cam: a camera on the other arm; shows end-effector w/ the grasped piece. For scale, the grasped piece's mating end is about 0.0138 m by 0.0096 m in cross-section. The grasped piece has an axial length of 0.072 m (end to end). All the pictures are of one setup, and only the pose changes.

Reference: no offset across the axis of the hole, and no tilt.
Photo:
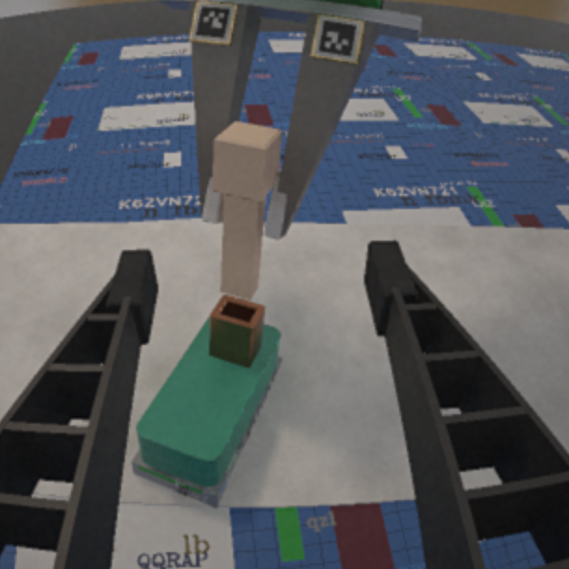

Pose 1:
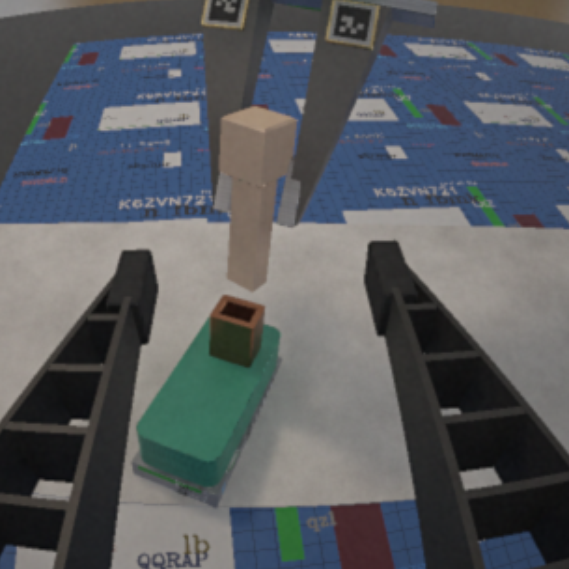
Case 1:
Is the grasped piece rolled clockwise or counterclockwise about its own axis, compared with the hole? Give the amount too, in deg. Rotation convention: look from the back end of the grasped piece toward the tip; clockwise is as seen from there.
Clockwise, 18°
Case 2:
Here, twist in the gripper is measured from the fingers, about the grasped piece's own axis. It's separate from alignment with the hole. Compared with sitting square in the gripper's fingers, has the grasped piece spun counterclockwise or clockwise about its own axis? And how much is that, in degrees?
Clockwise, 18°
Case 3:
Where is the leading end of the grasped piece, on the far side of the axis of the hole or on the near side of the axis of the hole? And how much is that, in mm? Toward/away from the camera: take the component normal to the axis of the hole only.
Near side, 1.7 mm
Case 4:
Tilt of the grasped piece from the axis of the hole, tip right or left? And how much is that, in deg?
Left, 1°

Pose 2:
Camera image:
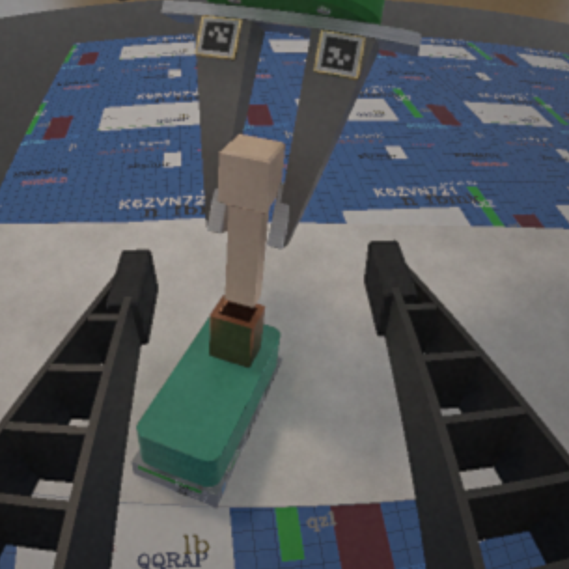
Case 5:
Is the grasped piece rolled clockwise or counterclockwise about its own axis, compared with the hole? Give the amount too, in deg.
0°
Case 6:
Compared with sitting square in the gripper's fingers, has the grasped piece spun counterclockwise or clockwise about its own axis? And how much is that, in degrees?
0°
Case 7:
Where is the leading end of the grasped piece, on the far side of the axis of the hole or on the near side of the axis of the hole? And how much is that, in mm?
Far side, 3.3 mm
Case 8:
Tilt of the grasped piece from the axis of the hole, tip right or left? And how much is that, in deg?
0°

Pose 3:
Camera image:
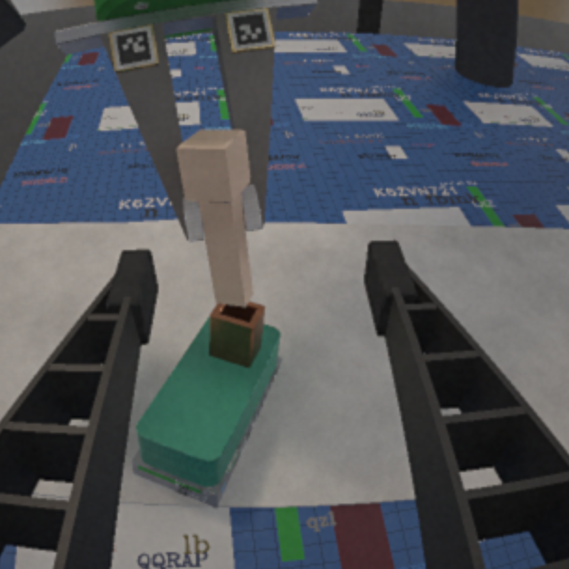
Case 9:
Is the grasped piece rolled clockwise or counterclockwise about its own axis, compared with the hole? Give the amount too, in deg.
0°
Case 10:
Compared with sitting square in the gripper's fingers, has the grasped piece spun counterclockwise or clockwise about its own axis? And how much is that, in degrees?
Clockwise, 31°
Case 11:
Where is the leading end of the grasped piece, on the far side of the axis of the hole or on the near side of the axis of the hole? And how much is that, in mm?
Near side, 3.5 mm
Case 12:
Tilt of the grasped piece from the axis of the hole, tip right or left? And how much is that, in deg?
Right, 10°

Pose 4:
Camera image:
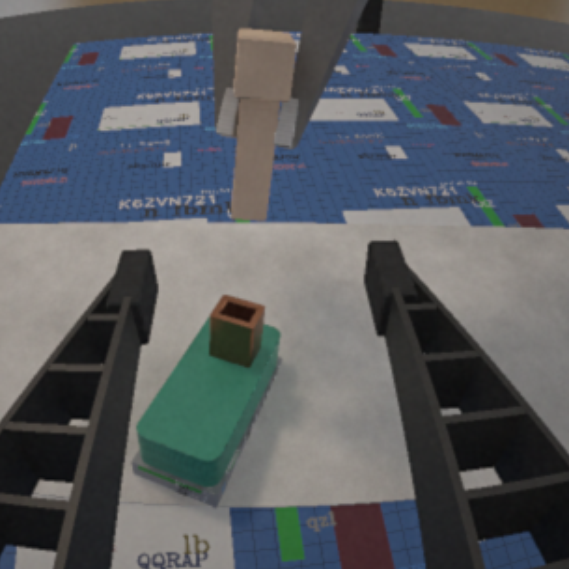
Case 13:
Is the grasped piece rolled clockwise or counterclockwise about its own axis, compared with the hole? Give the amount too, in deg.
Counterclockwise, 22°
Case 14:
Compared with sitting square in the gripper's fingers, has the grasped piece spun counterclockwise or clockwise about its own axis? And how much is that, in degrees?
Counterclockwise, 22°
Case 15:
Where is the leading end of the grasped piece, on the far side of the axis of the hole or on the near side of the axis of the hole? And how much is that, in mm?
Far side, 4.6 mm
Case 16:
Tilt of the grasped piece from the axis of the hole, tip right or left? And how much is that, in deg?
Left, 2°

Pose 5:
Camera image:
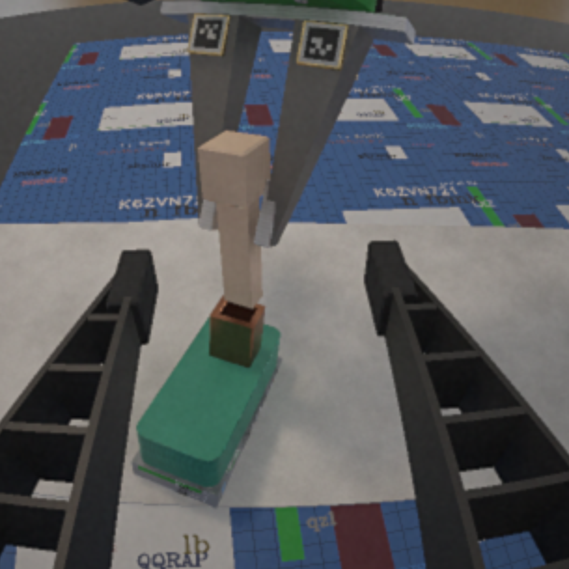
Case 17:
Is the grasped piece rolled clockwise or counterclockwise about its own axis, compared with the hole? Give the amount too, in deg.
Clockwise, 9°
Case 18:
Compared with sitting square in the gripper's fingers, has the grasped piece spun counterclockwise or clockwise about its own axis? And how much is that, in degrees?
Counterclockwise, 2°
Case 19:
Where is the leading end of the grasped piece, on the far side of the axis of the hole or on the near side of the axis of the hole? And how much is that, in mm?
Near side, 0.9 mm
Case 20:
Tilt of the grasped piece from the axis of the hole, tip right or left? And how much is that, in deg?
Right, 6°

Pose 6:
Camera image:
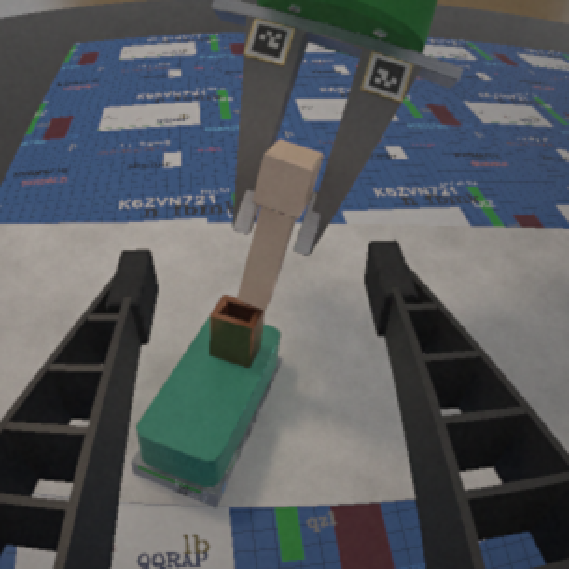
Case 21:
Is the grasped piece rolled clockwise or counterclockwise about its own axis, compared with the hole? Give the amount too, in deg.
Counterclockwise, 1°
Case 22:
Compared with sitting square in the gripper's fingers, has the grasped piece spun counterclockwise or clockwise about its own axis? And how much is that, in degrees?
Clockwise, 3°
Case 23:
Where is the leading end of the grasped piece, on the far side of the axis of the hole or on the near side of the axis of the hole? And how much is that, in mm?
Far side, 4.5 mm
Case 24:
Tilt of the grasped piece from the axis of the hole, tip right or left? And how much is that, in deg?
Left, 9°

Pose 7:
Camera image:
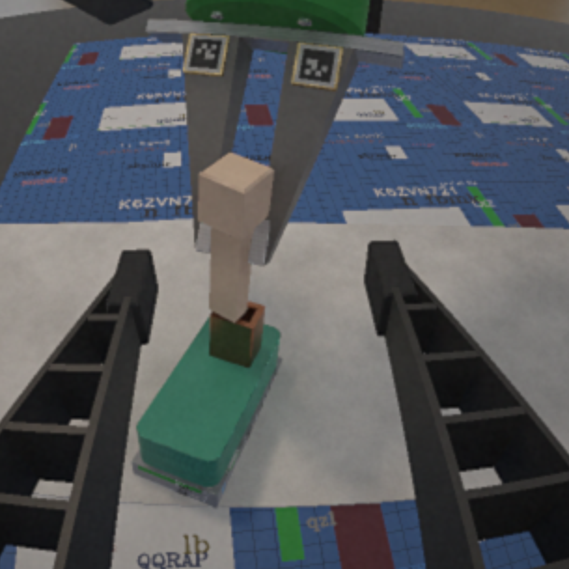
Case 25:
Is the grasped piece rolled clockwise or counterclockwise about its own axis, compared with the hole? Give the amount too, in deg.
Clockwise, 12°
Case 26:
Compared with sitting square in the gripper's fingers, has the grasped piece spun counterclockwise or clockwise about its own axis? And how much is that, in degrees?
Clockwise, 12°
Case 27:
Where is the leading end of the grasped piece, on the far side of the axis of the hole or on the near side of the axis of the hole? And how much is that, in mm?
Near side, 1.8 mm
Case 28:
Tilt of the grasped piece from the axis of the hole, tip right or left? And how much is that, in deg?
Left, 1°
